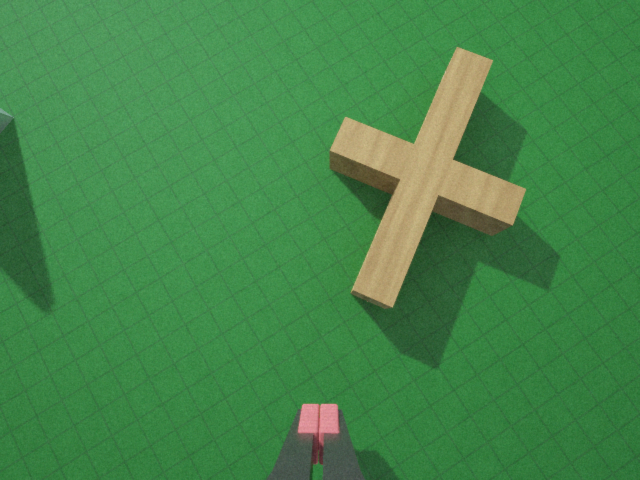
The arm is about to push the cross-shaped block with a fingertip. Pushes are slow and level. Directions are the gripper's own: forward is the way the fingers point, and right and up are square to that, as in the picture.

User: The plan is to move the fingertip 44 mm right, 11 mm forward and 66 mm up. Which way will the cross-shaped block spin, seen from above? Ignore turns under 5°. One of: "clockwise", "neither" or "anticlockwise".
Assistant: anticlockwise

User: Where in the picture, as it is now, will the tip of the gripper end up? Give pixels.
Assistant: (443, 222)

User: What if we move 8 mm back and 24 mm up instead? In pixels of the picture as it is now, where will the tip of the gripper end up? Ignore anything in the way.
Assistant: (319, 351)

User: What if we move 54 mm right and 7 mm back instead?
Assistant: (491, 429)
